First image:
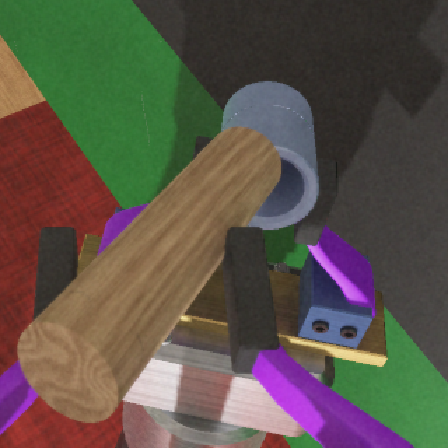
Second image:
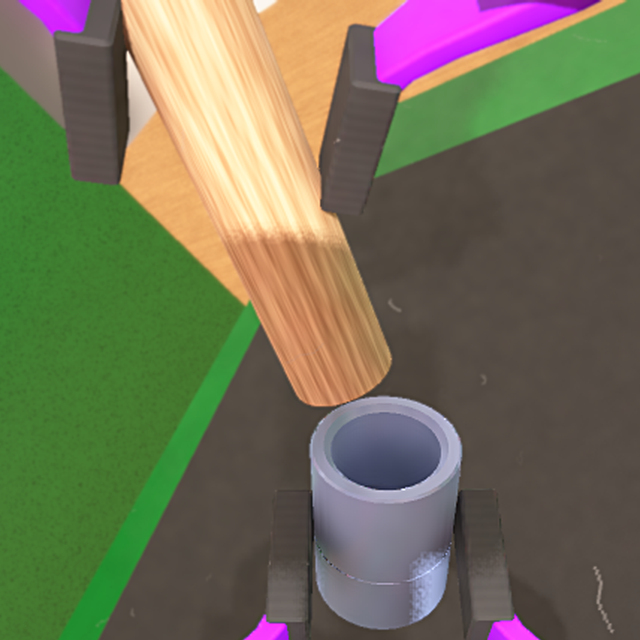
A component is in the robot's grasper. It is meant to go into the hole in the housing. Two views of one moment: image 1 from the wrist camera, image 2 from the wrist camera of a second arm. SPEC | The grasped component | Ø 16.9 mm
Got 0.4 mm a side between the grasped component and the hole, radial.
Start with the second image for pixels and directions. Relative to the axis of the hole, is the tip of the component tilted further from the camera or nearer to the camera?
nearer
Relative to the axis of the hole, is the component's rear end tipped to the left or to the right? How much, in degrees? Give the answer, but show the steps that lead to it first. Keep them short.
Tip at [342, 372]
50 mm back along its center line: [212, 75]
If it were straight, that would be at [339, 58]
The difference has a component of 130.4 px to the left
At about 7.85 px/mm, that's 130.4 / 7.85 = 16.6 mm
Its rear end leans asin(16.6 / 50) = 19° that way, so its tip points to the right
So: left, 19°
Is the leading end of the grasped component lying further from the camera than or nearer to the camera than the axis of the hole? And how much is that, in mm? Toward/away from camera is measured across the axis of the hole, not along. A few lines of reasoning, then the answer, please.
The second image: tip at [342, 372], hole at [386, 444]
The first image: tip at [244, 162], hole at [266, 189]
Let g be the gap along the axis, d the offset away from the second image's camera, and s the offset to the right in the second image
s ≈ -7.2 mm
In the second image it looks 11.5 mm out along the axis: 0.72 g + 0.69 d + 0.03 s = 11.5
In the first image it looks -5.9 mm out along the axis: 0.58 g - 0.8 d + 0.18 s = -5.9
Solving: g = 6.3 mm, d = 10.4 mm
So: further, 10.4 mm
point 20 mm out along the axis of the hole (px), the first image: [265, 244]
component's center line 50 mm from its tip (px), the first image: [137, 288]
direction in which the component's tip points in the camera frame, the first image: [0.47, -0.36, 0.80]
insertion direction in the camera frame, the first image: [0.16, -0.49, 0.85]
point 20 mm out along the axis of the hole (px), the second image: [389, 342]
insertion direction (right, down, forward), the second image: [0.00, 0.79, 0.61]
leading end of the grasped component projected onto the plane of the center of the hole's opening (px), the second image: [343, 400]
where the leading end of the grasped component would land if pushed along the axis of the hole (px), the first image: [245, 147]
